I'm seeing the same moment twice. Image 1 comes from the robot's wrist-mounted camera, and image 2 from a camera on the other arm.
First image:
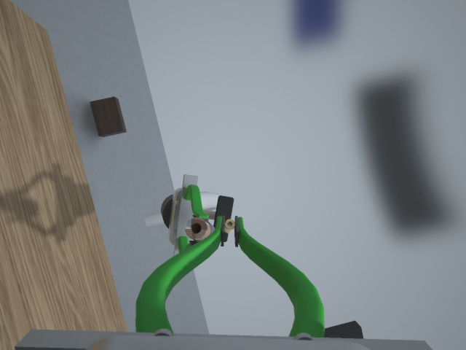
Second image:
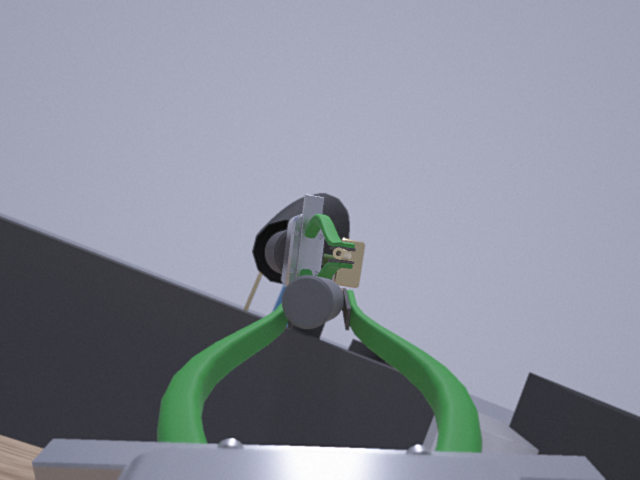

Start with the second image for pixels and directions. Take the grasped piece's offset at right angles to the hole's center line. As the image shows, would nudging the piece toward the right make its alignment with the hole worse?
Yes
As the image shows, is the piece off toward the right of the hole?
Yes
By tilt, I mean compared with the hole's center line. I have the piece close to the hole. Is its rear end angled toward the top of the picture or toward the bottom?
Top
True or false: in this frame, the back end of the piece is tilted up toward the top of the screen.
True
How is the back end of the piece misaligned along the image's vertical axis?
Tilted up
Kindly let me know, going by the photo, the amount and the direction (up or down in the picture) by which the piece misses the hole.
Up, 25 mm
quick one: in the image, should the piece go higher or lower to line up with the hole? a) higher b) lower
b
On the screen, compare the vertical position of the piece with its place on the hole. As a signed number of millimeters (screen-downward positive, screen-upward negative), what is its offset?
-25 mm
